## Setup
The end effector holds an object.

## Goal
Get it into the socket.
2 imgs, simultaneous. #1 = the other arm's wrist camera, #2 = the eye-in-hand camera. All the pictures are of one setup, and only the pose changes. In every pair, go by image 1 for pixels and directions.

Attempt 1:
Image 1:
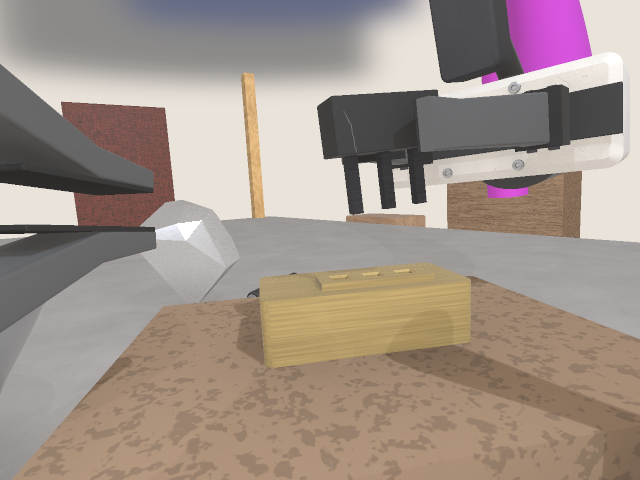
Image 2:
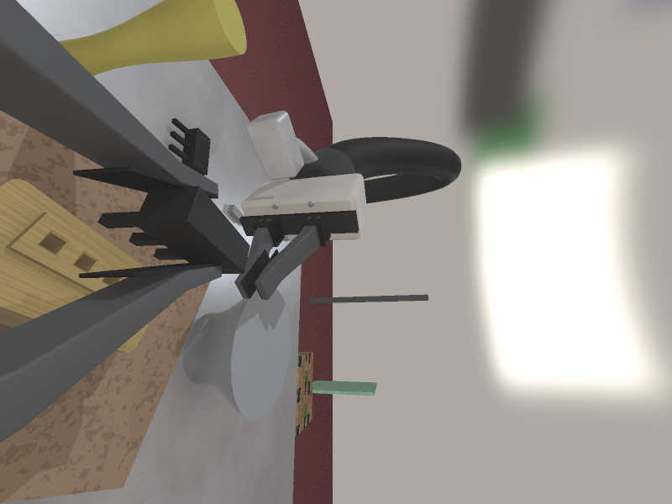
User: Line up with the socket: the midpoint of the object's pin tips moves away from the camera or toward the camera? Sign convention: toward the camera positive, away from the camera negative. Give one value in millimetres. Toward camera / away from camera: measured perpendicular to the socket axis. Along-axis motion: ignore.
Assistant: -3.8

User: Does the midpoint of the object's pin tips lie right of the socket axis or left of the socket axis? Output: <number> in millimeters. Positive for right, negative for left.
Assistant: 6.3

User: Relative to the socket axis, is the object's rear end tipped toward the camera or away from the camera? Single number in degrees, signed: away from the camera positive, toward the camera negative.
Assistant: -2

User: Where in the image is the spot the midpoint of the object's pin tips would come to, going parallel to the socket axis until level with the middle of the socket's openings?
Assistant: [391, 276]

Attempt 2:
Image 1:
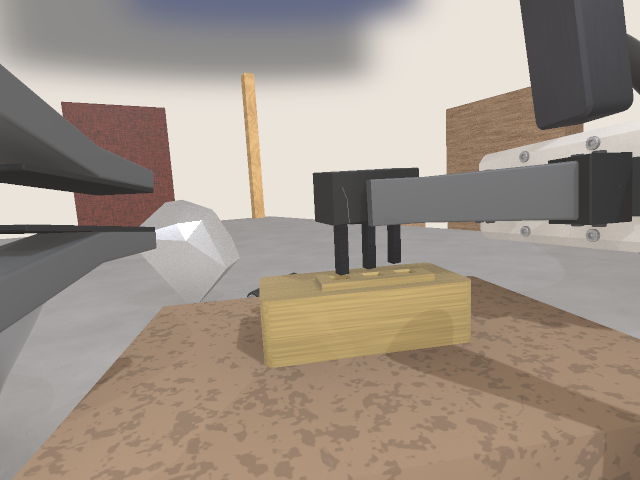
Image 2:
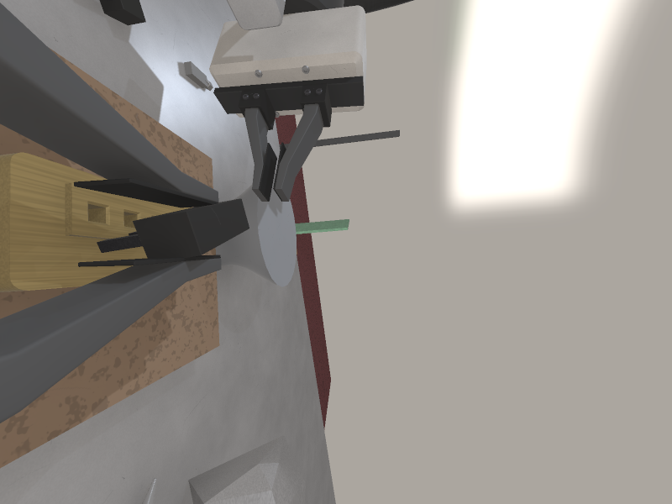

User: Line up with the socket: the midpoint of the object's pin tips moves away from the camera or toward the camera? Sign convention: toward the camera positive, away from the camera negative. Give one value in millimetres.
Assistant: 6.5

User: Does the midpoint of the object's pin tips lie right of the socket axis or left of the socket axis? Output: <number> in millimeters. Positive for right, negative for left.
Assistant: -1.2

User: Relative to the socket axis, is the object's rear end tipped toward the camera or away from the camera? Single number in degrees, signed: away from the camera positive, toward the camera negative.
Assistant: -4

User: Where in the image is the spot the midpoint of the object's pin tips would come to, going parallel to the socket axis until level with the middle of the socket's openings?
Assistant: [369, 270]

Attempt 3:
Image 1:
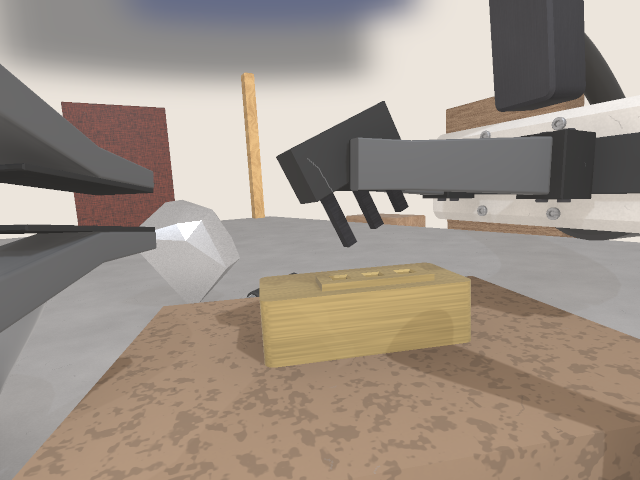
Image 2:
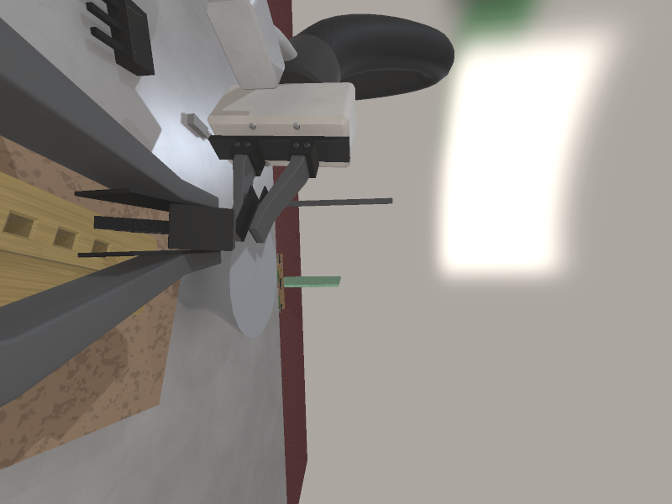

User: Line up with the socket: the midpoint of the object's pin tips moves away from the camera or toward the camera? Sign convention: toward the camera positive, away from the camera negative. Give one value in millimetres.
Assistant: -3.5

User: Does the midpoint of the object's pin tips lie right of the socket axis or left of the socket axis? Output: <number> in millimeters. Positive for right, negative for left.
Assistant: 2.1

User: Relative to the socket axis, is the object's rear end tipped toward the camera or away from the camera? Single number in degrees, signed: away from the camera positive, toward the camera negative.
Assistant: -11

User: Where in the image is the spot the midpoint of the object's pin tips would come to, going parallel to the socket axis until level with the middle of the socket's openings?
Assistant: [379, 276]

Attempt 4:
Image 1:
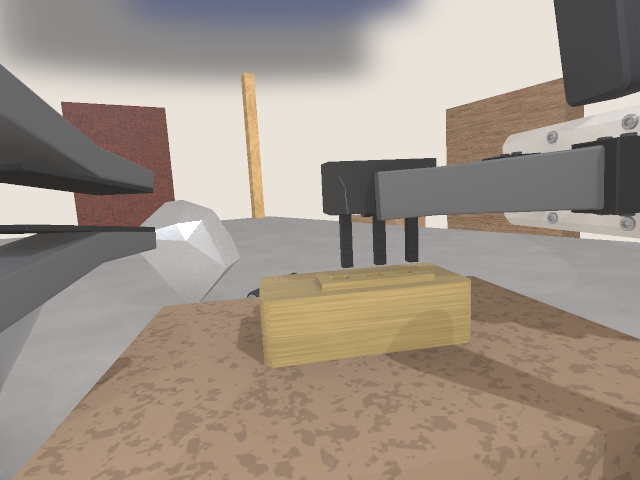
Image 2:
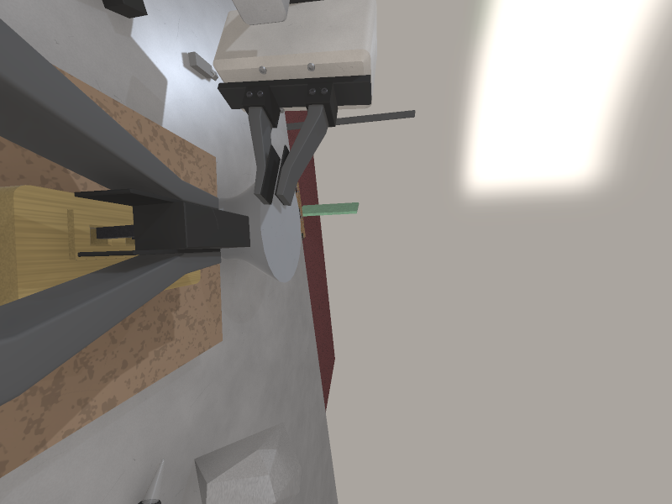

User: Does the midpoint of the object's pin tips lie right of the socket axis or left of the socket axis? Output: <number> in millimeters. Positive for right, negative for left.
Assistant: 2.6

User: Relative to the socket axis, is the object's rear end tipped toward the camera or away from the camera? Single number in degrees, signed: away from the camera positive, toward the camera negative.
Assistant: -1

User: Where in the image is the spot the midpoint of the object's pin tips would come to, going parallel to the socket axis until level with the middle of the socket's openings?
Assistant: [380, 274]

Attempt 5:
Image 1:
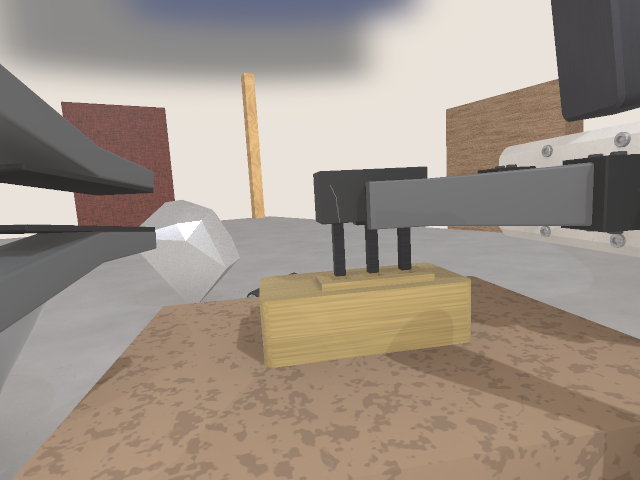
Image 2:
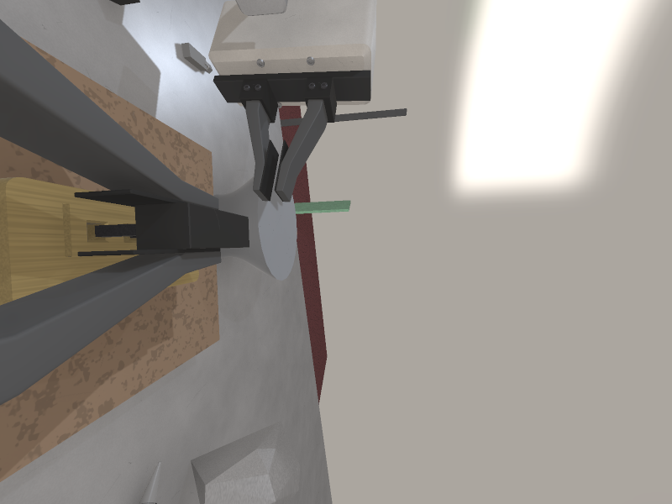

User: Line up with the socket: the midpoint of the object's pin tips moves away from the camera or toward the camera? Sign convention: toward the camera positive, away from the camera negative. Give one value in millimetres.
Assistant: 0.0

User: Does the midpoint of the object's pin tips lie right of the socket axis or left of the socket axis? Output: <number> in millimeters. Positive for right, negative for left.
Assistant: 0.0

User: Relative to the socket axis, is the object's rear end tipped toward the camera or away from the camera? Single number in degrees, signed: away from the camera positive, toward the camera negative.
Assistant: 0

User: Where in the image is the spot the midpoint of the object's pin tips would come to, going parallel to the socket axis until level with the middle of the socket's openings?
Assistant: [372, 274]

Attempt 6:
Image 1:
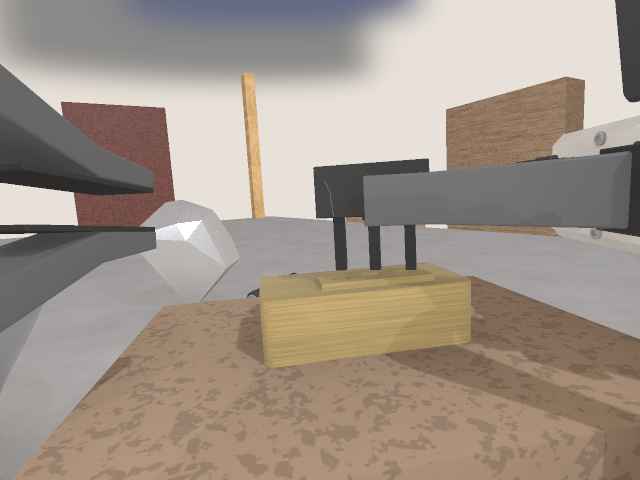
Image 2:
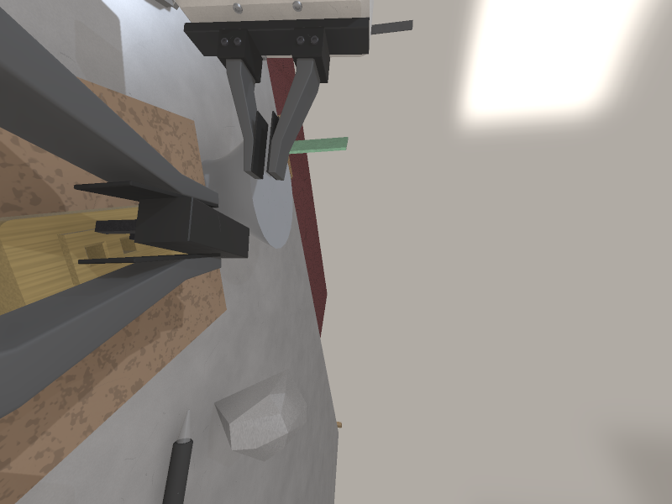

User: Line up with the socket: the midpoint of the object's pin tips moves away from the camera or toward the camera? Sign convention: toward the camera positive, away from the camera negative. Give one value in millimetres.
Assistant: -3.5

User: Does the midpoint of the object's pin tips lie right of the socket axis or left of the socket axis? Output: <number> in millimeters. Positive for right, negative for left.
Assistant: 1.1

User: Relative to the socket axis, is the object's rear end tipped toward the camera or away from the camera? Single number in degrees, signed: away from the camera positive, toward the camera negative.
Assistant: 0

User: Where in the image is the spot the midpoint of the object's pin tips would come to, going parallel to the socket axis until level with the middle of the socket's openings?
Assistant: [376, 276]
